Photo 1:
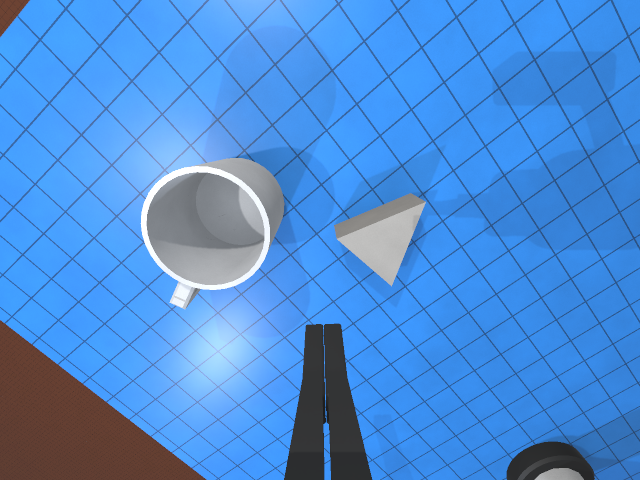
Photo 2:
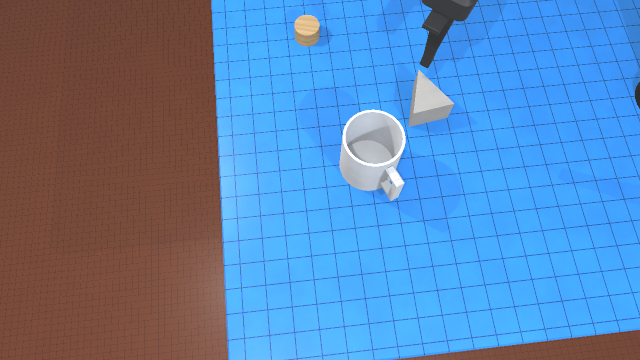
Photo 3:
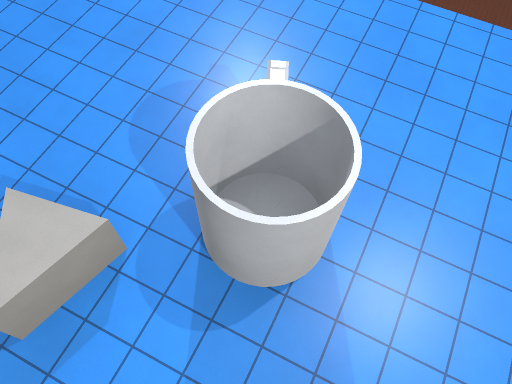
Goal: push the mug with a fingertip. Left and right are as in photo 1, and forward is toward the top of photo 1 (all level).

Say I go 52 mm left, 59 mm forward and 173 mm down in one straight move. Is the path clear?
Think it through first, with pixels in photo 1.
Path of the gripper's tip: [323, 336] to [257, 152]
Height above the table: 178 mm to 4 mm
After 100 mm, a finger hits the mug at [266, 214].
Answer: No
